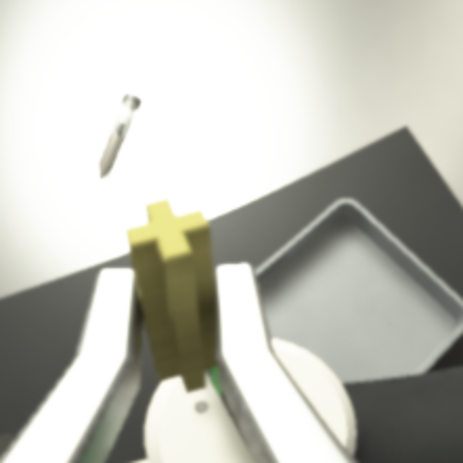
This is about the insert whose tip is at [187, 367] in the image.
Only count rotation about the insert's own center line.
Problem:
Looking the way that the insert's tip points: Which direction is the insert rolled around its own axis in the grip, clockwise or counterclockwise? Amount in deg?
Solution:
counterclockwise, 17°
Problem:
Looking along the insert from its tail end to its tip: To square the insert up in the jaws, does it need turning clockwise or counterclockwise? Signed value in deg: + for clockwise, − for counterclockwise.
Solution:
+17
